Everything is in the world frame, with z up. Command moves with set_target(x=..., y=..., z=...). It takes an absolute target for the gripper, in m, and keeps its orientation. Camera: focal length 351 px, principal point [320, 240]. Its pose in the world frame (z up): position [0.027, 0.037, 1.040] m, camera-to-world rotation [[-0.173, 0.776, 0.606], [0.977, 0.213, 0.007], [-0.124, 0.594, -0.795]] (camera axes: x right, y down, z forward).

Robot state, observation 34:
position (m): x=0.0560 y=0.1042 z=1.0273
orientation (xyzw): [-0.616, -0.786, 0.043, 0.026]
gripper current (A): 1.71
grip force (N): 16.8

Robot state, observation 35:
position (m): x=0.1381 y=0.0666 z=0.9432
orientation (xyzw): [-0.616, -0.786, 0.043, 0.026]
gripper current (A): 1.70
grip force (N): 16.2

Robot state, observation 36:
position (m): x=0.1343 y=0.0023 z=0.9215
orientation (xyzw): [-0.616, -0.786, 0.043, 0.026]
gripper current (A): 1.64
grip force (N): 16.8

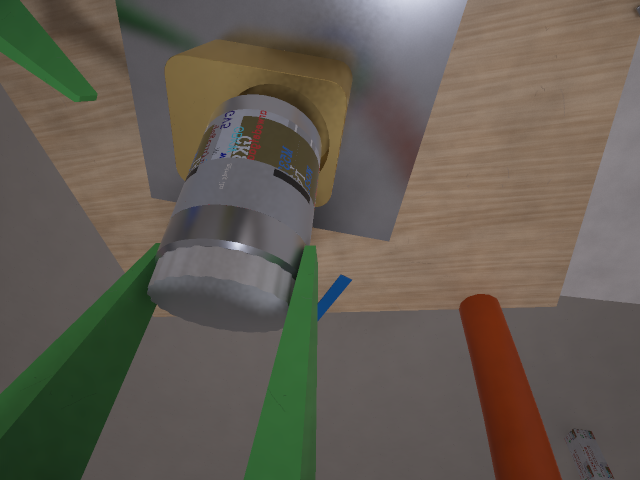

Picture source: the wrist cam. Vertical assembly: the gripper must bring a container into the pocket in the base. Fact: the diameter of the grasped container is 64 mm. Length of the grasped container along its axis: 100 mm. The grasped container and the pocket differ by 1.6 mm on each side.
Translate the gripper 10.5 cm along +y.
set_target(x=0.1343, y=0.1073, z=0.9215)

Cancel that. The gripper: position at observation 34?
x=0.0560 y=0.1042 z=1.0273

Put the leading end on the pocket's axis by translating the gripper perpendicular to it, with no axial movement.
set_target(x=0.1406, y=0.0043, z=0.9215)
